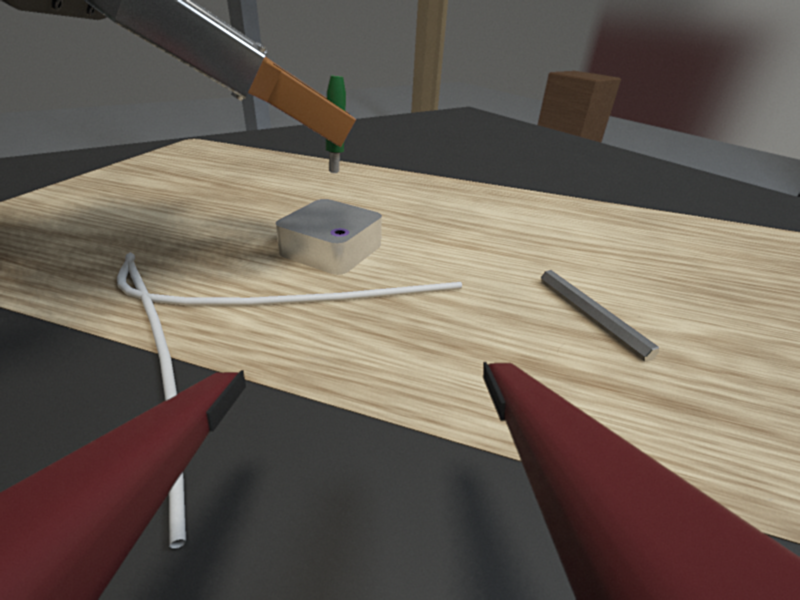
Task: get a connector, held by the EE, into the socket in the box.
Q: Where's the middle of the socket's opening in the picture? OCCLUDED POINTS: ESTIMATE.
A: x=339, y=232
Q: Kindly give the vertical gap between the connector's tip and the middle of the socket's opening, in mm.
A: 33.2 mm
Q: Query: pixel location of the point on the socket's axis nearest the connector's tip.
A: x=337, y=173
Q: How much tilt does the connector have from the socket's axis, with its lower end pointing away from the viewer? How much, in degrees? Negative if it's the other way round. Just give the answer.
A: -5
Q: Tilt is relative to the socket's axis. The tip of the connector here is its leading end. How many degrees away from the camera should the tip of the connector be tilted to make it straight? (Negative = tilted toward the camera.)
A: 5°
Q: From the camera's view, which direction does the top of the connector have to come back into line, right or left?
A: Left
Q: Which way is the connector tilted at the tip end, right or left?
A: Left
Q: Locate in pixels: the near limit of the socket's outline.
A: x=340, y=234
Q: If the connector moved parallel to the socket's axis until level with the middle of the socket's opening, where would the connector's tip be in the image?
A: x=336, y=231
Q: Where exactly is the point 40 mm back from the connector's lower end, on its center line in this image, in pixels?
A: x=336, y=86
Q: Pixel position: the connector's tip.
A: x=333, y=172
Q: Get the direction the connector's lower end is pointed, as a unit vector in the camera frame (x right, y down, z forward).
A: [-0.11, 0.87, 0.49]
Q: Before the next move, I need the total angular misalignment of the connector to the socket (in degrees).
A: 6 degrees
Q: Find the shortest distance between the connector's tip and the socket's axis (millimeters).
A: 2.4 mm
